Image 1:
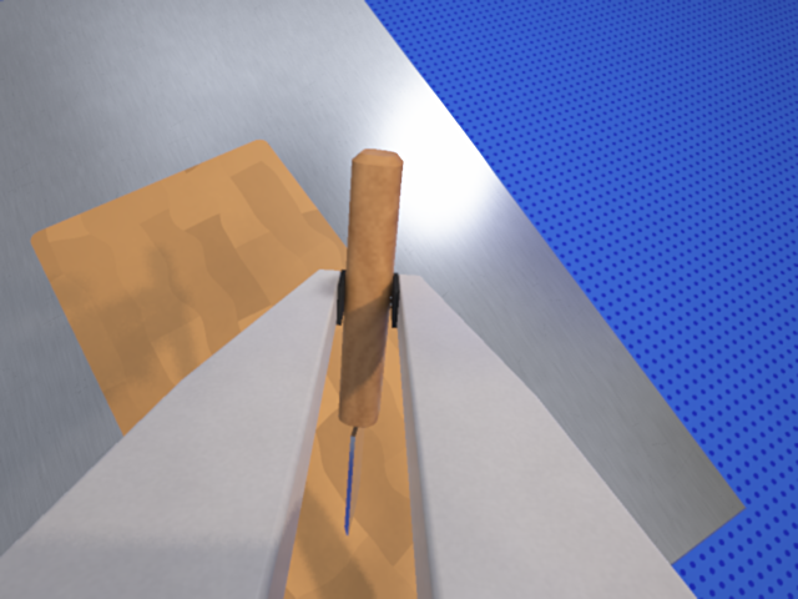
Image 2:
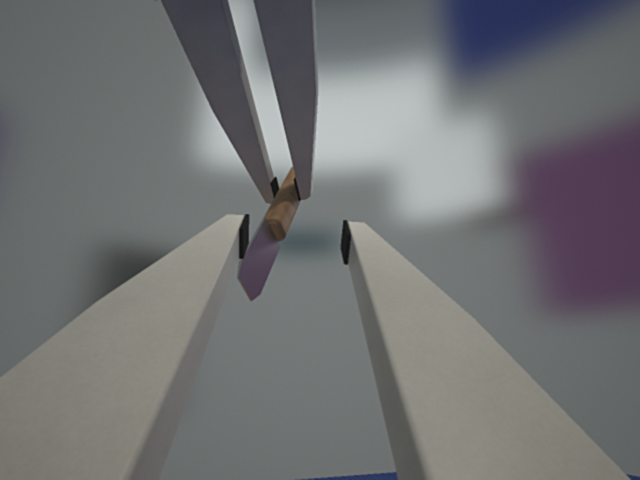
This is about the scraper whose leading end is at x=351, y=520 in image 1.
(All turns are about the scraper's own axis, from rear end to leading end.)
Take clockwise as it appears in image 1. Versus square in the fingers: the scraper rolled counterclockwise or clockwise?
Clockwise
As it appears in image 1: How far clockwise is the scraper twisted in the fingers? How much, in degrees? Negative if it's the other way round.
9
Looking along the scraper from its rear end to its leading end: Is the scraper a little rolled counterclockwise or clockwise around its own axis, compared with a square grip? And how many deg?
Clockwise, 9 deg
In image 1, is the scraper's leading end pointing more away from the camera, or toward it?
Away
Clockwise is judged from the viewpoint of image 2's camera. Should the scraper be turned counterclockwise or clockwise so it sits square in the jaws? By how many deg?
Clockwise, 9 deg
